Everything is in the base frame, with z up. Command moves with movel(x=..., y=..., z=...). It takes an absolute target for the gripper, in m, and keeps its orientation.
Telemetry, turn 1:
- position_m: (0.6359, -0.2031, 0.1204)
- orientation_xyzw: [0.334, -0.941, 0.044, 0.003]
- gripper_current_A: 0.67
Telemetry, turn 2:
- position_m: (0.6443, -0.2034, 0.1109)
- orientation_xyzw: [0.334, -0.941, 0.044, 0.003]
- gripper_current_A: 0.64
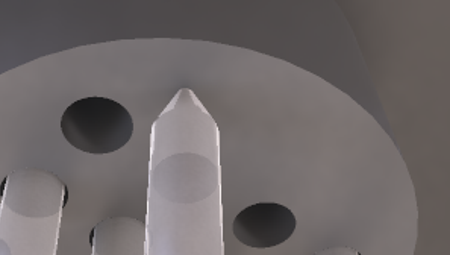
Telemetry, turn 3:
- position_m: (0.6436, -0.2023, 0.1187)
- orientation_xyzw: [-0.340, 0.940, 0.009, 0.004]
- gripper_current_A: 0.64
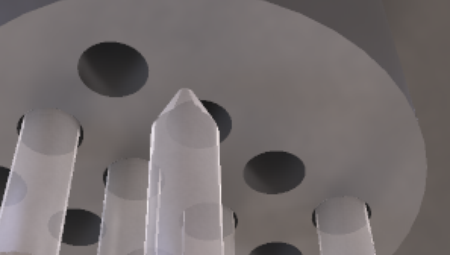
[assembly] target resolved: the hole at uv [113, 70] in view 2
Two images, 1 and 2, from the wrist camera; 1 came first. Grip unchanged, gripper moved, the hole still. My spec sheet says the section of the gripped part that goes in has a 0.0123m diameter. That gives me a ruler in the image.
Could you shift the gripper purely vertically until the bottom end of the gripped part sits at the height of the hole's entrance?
movel(x=0.6436, y=-0.2023, z=0.1109)
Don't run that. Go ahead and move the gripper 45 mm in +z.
movel(x=0.6436, y=-0.2023, z=0.1637)
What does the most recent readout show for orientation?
[-0.340, 0.940, 0.009, 0.004]
